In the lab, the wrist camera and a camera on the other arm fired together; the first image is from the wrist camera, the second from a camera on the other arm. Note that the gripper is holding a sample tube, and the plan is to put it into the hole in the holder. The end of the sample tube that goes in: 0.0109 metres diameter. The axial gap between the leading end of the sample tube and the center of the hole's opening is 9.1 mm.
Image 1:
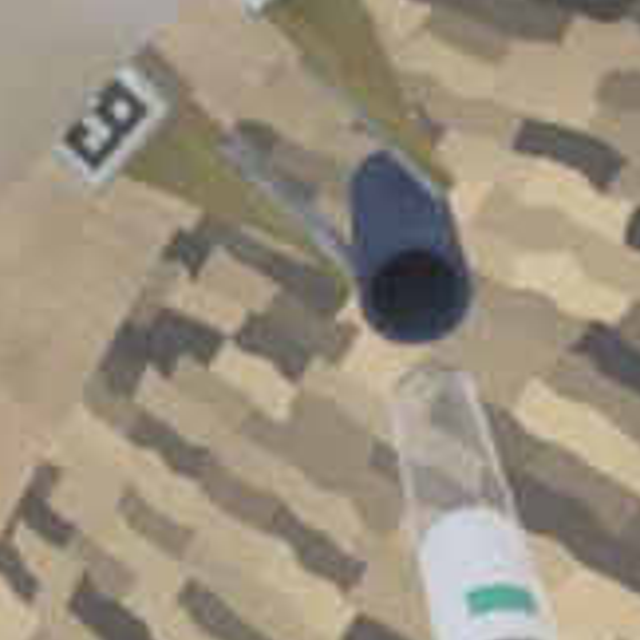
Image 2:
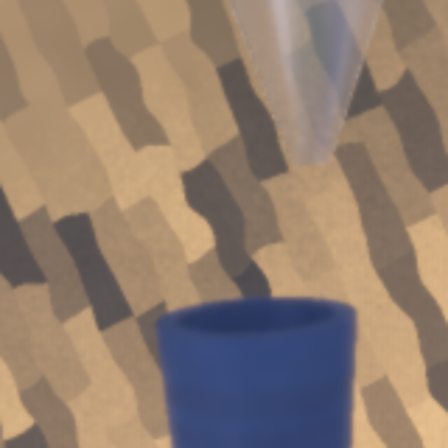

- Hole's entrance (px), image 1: [415, 293]
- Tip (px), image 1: [424, 370]
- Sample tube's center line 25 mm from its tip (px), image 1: [447, 459]
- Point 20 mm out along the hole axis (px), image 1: [425, 352]
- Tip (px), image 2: [311, 165]
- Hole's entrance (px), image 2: [256, 315]
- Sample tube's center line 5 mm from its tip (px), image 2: [309, 78]
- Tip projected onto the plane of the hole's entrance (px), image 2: [311, 298]
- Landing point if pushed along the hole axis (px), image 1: [419, 343]
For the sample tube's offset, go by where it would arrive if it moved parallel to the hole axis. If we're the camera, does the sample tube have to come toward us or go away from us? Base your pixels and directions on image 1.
toward us
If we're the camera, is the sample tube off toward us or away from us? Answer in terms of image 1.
away from us
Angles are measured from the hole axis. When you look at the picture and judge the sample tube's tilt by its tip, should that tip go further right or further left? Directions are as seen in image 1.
The tip should go further right.
